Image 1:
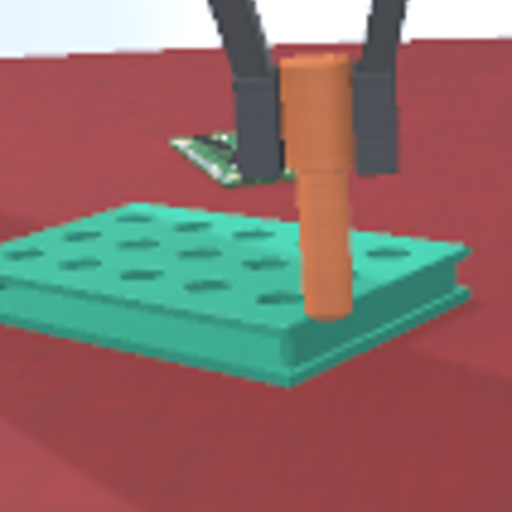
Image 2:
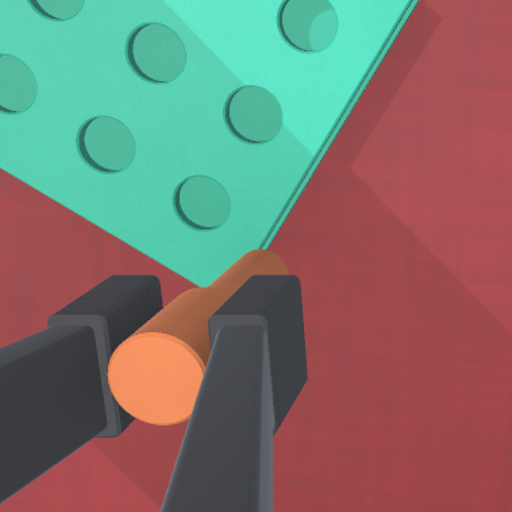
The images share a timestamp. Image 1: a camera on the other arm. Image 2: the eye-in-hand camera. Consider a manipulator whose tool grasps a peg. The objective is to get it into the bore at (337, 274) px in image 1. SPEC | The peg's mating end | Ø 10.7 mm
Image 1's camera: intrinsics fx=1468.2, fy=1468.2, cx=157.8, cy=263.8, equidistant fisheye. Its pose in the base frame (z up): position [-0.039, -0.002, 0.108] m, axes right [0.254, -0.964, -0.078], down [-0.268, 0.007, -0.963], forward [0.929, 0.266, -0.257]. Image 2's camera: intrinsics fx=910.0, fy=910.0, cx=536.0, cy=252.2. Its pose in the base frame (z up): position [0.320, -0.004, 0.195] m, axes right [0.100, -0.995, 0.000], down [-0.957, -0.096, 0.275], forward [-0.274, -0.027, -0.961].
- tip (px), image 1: (329, 314)
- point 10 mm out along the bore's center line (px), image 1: (335, 233)
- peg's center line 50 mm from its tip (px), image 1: (316, 83)
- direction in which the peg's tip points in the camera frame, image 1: [0.08, 0.96, 0.25]
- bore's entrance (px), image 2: (253, 115)
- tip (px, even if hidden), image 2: (264, 272)
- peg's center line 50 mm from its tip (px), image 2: (170, 367)
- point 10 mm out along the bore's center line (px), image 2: (237, 122)
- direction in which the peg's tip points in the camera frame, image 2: [0.00, -0.27, 0.96]
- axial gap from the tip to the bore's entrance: 0.2 mm
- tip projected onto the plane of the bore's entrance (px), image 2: (264, 272)
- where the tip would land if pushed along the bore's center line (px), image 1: (329, 315)
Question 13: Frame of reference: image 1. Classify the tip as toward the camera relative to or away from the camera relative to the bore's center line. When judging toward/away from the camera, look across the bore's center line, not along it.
toward
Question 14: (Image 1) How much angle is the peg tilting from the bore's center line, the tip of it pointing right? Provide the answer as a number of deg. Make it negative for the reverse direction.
0
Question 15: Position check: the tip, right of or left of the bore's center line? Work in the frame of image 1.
left
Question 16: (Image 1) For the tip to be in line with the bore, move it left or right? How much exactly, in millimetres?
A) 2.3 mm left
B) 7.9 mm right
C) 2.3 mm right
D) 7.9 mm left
C
